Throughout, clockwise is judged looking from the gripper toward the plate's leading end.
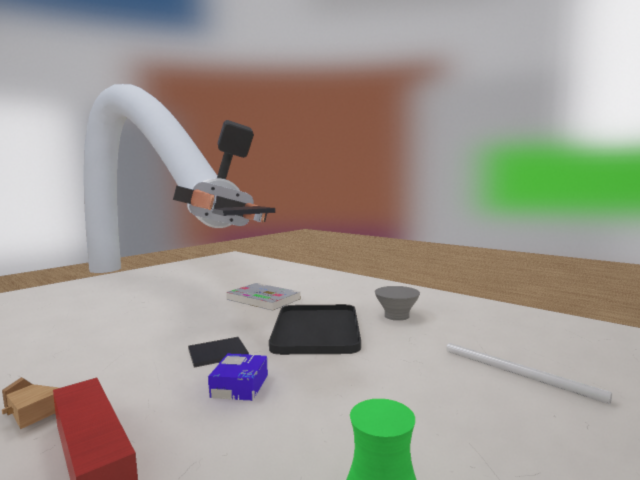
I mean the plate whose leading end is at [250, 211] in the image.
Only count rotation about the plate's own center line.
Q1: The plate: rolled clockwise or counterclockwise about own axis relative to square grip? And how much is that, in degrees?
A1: Clockwise, 17°
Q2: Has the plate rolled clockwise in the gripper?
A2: Yes
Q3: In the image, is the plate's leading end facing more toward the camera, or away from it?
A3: Toward
